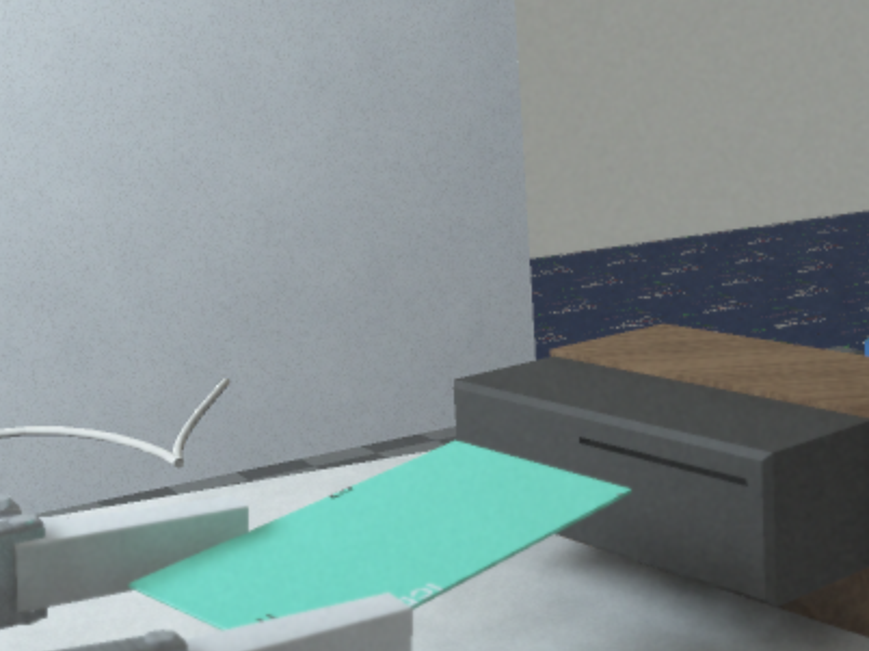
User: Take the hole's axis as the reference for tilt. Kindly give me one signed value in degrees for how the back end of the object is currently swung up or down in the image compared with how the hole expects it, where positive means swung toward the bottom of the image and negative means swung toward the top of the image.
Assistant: +7°

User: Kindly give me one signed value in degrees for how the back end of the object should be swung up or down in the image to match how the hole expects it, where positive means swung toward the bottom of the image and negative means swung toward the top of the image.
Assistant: -7°

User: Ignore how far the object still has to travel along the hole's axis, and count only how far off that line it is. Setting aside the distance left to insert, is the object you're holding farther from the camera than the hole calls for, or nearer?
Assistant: Farther

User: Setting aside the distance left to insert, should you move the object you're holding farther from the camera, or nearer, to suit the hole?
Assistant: Nearer

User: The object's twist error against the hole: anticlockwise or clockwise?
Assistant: The twist error is clockwise.

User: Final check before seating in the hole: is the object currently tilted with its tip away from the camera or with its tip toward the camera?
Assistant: It is tilted with its tip 4° away from the camera.

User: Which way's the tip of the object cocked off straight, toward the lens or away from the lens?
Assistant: Away

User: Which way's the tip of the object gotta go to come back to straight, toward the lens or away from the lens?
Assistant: Toward

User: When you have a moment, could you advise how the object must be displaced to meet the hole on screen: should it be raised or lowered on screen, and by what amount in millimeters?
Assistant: Lowered, 6.7 mm
